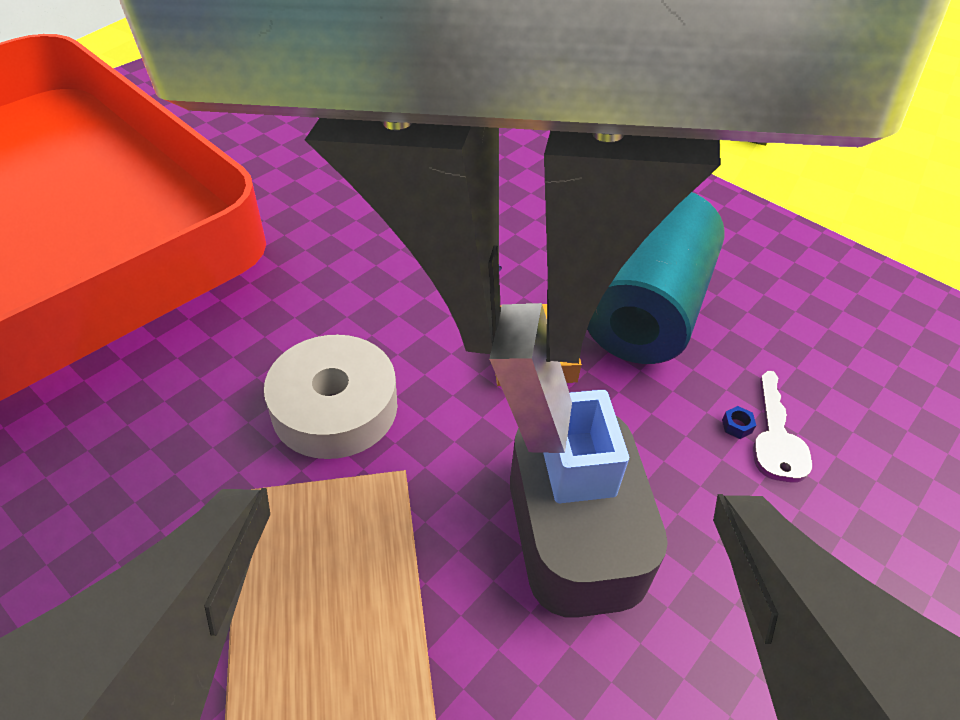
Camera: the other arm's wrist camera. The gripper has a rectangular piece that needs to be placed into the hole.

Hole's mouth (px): (586, 426)
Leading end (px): (550, 426)
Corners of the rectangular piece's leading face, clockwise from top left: (537, 401), (572, 402), (565, 453), (528, 452)
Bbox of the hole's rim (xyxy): [558, 399, 615, 456]
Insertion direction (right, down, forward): [-0.04, 0.66, 0.75]
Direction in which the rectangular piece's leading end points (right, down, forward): [0.26, 0.61, 0.75]
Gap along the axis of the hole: 2.4 mm
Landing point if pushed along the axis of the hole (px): (549, 431)
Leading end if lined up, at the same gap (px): (587, 421)
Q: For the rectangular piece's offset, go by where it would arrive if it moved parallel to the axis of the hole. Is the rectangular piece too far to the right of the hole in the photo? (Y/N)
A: N
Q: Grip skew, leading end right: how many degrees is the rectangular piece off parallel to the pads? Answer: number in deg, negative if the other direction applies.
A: 11
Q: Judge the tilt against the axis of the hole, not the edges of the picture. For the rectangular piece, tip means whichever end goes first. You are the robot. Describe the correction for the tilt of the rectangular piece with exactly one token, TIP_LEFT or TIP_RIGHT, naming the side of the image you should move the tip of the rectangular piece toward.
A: TIP_LEFT
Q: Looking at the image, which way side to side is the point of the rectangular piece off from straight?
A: Right
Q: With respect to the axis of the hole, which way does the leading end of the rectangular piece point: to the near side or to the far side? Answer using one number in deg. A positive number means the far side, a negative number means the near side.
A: 7
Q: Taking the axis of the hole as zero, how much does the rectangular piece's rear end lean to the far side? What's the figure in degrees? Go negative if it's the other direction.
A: -7
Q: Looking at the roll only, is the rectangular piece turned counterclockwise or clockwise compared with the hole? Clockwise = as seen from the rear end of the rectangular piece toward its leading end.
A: Clockwise
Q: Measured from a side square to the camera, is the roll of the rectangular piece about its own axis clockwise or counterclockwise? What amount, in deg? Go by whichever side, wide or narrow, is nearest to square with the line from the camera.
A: 24° clockwise
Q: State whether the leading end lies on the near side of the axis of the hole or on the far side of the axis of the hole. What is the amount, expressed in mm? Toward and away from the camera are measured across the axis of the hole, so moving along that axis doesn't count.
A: 4.4 mm to the near side
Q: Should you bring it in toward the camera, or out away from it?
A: Out away from it
